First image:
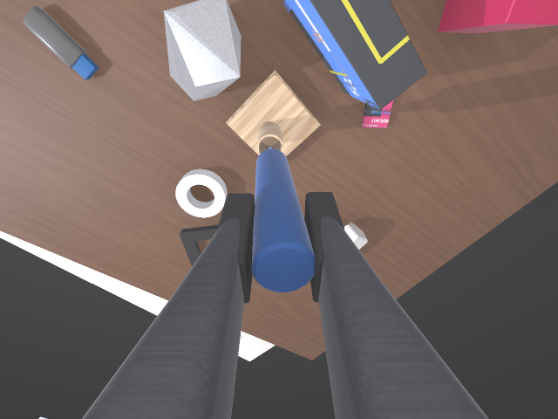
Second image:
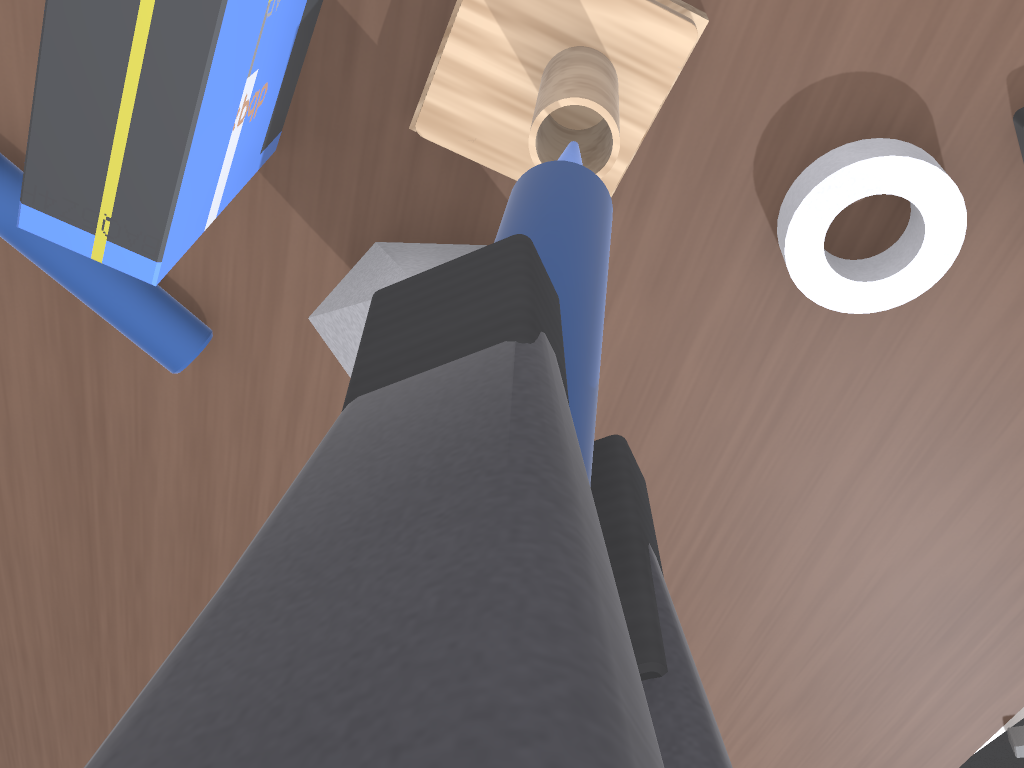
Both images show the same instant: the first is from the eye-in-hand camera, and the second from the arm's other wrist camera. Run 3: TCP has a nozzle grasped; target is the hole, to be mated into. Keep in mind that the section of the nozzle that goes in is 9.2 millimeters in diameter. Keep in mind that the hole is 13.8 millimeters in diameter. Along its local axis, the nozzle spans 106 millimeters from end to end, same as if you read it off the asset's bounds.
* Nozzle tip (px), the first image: [270, 148]
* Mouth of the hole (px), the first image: [270, 148]
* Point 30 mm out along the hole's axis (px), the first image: [270, 166]
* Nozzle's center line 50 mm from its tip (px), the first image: [274, 180]
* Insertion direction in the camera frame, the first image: [-0.04, -0.51, 0.86]
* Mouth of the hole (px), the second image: [574, 143]
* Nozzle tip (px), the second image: [573, 146]
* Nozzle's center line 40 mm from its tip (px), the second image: [553, 245]
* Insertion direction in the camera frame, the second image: [0.09, -0.58, 0.81]
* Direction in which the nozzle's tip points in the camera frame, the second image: [0.13, -0.57, 0.81]
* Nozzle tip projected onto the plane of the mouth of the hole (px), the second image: [573, 143]
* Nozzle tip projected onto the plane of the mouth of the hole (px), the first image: [270, 147]
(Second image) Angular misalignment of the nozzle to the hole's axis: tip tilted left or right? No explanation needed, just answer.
Right
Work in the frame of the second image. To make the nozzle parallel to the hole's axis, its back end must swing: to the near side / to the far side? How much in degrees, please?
Far side, 0.4 degrees
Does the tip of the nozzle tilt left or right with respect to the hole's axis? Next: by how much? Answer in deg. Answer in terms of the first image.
Left, 1.4 degrees
